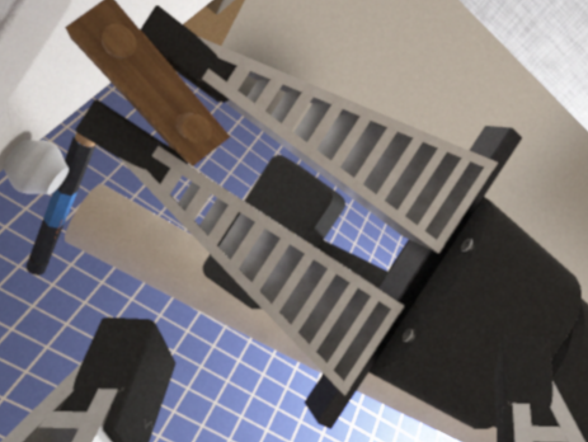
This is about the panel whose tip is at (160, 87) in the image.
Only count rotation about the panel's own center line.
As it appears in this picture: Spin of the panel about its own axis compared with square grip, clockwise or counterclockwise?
Clockwise
